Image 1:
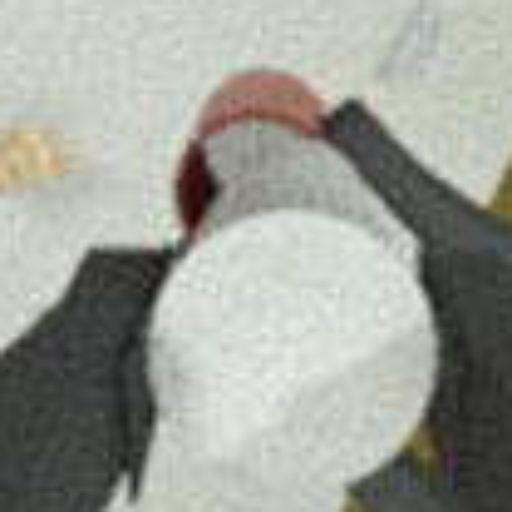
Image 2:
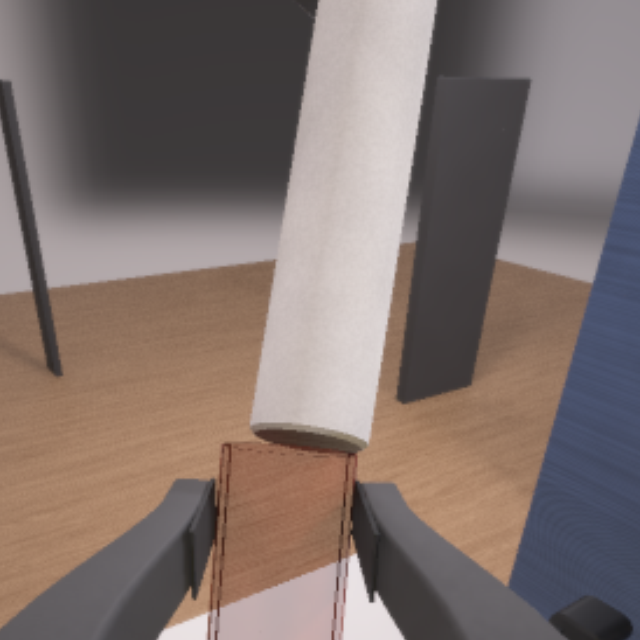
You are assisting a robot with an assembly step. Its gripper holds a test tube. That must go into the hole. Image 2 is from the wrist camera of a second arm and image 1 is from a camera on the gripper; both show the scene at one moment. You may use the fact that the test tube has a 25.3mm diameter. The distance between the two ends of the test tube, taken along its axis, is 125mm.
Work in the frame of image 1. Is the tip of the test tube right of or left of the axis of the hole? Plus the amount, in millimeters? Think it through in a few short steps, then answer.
Tip at (295, 209), hole at (256, 194)
Gap along the axis ≈ 1.5 mm
Pushed straight in, it lands at (295, 207)
Its miss has a component of 38.9 px right
Scale that way ≈ 5.6 px/mm
Offset = 38.9 / 5.6 = 6.9 mm
Answer: Right, 6.9 mm

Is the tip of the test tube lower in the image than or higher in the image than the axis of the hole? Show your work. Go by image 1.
Tip at (295, 209), hole at (256, 194)
Gap along the axis ≈ 1.5 mm
Pushed straight in, it lands at (295, 207)
Its miss has a component of 13.0 px down in the image
Scale that way ≈ 5.54 px/mm
Offset = 13.0 / 5.54 = 2.3 mm
Answer: Lower

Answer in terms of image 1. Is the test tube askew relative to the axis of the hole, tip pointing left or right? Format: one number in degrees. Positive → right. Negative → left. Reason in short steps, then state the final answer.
Tip at (295, 209)
50 mm back along its center line: (294, 245)
If it were straight, that would be at (295, 287)
The difference has a component of 0.3 px left
At about 7.02 px/mm, that's 0.3 / 7.02 = 0.0 mm
Its back end leans asin(0.0 / 50) = 0° that way
Answer: 0

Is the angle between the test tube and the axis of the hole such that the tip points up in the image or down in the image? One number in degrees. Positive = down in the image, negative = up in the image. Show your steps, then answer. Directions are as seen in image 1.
Tip at (295, 209)
50 mm back along its center line: (294, 245)
If it were straight, that would be at (295, 287)
The difference has a component of 41.2 px up in the image
At about 6.85 px/mm, that's 41.2 / 6.85 = 6.0 mm
Its back end leans asin(6.0 / 50) = 7° that way, so its tip points down in the image
Answer: +7
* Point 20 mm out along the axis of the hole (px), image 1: (253, 220)
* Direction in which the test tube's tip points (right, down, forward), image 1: [0.00, -0.19, 0.98]
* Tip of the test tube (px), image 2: (307, 442)
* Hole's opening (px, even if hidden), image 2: (289, 450)
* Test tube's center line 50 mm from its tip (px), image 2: (344, 211)
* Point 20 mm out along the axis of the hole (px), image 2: (296, 358)
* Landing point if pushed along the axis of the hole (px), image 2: (307, 449)

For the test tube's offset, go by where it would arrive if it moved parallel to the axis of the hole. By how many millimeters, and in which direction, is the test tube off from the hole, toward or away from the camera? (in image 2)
6.3 mm toward the camera

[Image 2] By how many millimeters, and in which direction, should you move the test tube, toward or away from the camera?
6.3 mm away from the camera
